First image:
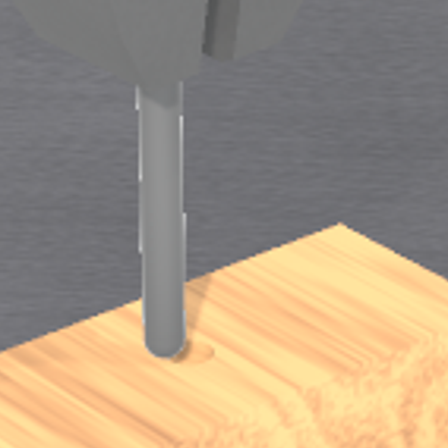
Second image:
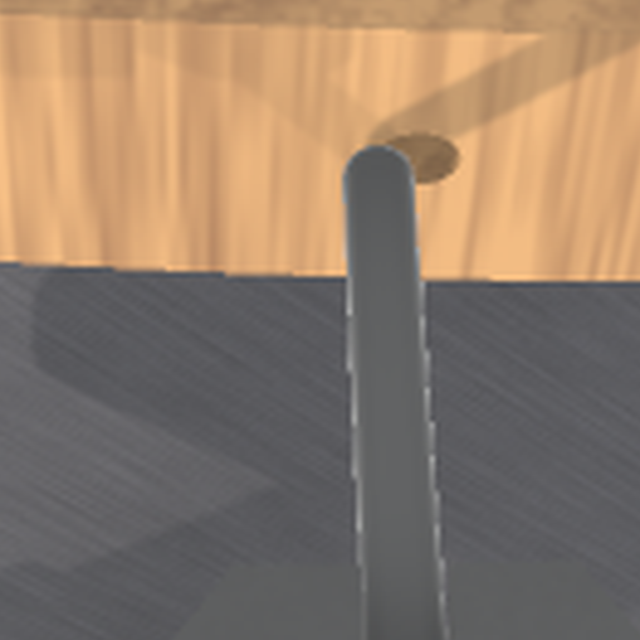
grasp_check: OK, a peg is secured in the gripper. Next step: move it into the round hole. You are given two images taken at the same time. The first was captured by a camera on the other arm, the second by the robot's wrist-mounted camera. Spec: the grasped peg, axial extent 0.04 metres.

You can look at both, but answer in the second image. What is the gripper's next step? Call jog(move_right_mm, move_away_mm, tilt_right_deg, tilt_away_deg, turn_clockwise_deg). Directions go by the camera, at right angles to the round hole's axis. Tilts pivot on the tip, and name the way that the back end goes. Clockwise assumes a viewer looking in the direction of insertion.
jog(2.3, 0.8, -2, 3, 0)
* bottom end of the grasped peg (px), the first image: [164, 356]
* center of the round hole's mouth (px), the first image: [189, 352]
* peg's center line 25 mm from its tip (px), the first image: [160, 109]
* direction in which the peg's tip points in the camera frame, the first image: [0.03, 0.90, 0.44]
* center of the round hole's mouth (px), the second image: [418, 159]
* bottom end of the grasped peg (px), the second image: [376, 153]
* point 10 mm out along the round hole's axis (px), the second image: [421, 301]
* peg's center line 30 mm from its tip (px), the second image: [402, 602]
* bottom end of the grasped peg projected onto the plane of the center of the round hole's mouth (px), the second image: [376, 151]
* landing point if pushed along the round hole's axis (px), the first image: [164, 357]
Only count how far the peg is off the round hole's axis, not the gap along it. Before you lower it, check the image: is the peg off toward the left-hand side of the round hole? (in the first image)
Yes
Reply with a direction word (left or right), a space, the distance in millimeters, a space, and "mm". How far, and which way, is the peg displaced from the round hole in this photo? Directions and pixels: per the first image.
left 2.3 mm
